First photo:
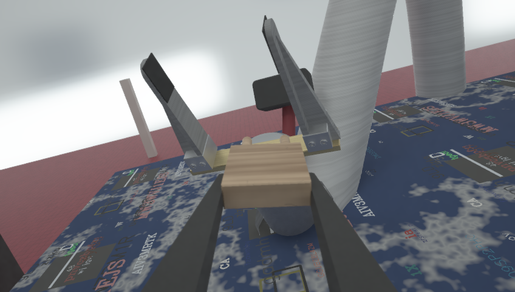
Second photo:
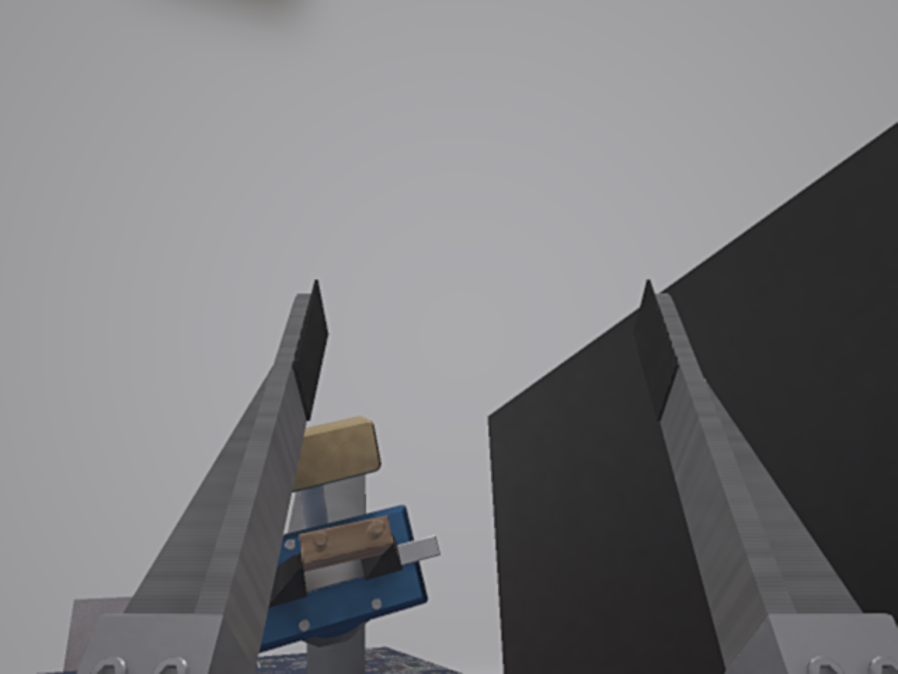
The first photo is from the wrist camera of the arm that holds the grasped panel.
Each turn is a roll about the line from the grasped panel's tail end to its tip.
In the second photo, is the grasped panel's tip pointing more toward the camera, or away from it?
toward
